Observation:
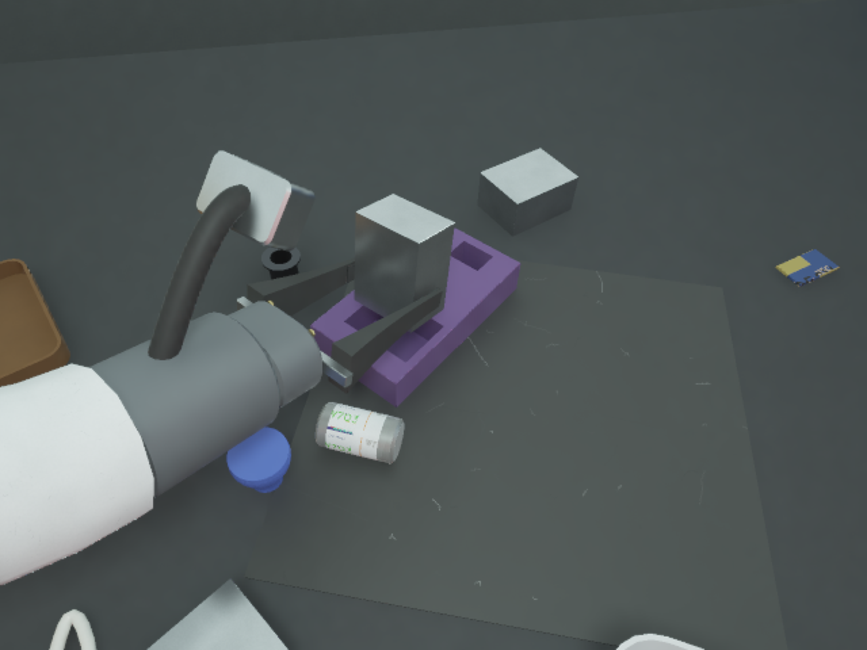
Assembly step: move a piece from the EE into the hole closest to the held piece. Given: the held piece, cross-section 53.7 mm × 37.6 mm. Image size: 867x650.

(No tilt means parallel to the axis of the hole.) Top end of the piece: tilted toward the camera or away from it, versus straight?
Away
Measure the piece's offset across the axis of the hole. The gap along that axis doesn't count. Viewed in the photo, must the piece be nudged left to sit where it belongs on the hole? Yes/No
Yes
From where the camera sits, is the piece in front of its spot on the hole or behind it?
behind
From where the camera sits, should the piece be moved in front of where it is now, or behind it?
in front
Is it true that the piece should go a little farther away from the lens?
No
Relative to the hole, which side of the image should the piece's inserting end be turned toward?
Right
